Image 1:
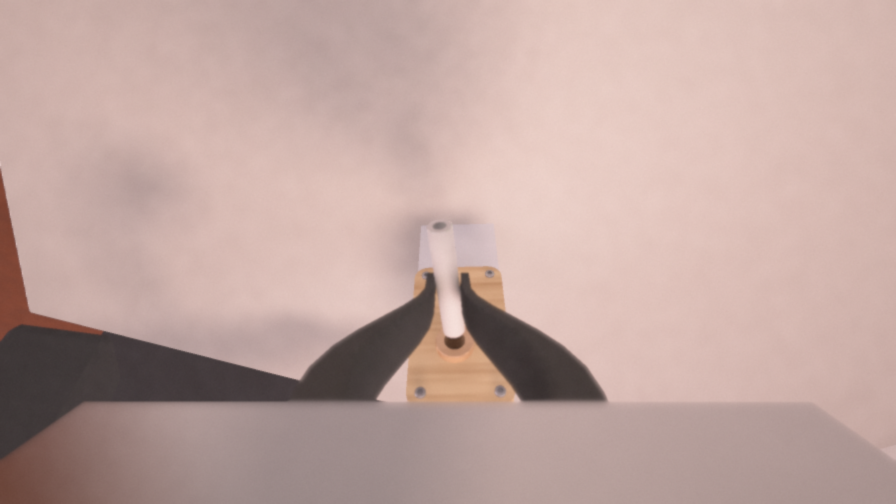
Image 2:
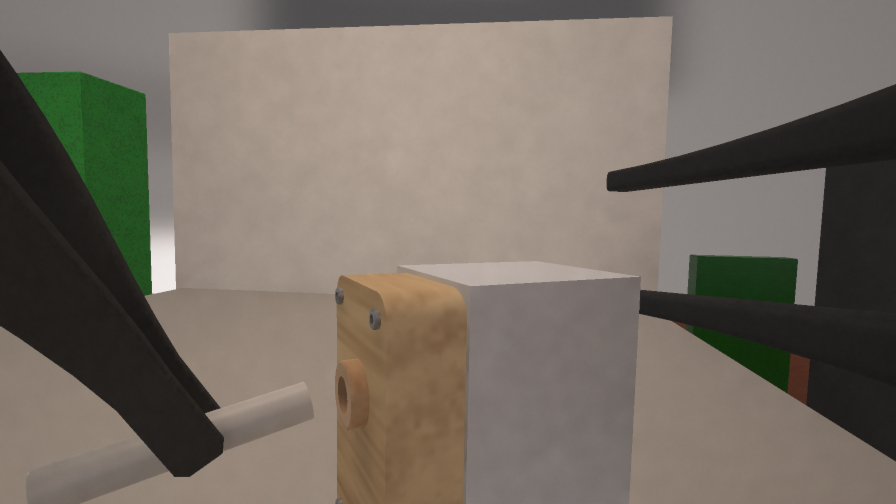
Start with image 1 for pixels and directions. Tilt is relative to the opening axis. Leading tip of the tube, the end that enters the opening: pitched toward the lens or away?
Toward the lens
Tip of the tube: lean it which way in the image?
Left
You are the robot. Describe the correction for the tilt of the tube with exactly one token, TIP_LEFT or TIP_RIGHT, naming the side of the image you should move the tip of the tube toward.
TIP_LEFT
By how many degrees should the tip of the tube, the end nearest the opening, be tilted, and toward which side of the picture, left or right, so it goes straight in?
3° to the left
